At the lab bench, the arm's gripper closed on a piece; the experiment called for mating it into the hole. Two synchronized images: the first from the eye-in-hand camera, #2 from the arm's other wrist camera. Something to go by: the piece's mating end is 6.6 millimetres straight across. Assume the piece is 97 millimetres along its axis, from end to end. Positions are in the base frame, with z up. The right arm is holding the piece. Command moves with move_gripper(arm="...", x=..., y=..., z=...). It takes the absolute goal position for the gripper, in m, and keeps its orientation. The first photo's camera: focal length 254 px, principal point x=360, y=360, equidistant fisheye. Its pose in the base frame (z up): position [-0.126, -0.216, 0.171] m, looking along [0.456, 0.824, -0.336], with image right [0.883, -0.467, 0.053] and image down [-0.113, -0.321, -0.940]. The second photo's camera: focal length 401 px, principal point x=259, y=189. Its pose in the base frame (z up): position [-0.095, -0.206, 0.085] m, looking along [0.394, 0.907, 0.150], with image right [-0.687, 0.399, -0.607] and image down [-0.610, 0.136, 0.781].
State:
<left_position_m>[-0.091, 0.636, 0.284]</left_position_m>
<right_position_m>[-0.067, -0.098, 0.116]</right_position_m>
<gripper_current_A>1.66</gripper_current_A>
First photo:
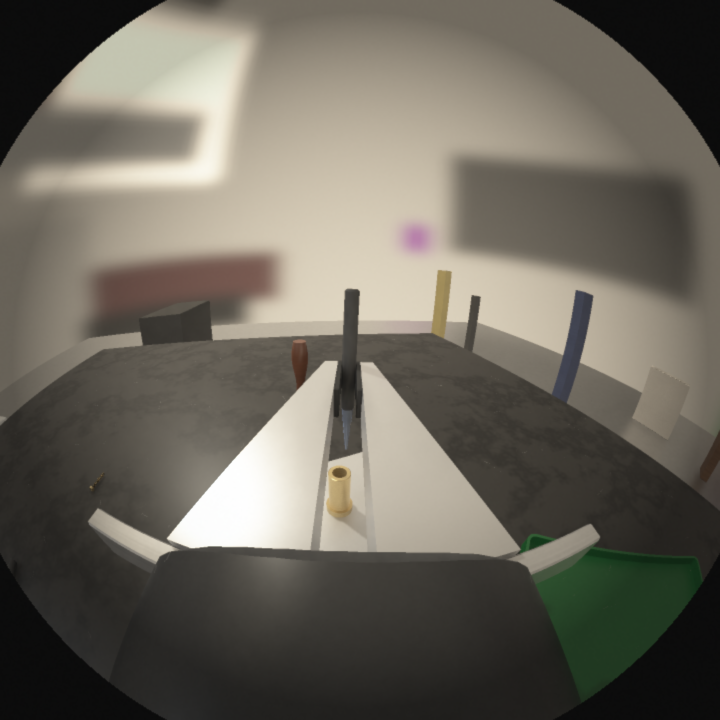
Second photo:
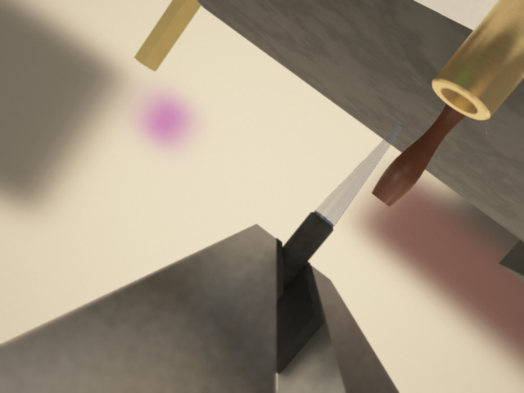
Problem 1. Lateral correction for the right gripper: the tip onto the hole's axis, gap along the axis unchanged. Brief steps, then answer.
Now at [-0.067, -0.098, 0.116]
Move by [-0.009, -0.010, 0.000]
x: -0.067 - 0.009 = -0.076
y: -0.098 - 0.010 = -0.108
z: 0.116 + 0.000 = 0.116
Answer: move_gripper(arm="right", x=-0.076, y=-0.108, z=0.116)
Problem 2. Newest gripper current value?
1.66 A
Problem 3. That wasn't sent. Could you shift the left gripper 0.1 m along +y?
move_gripper(arm="left", x=-0.091, y=0.736, z=0.284)
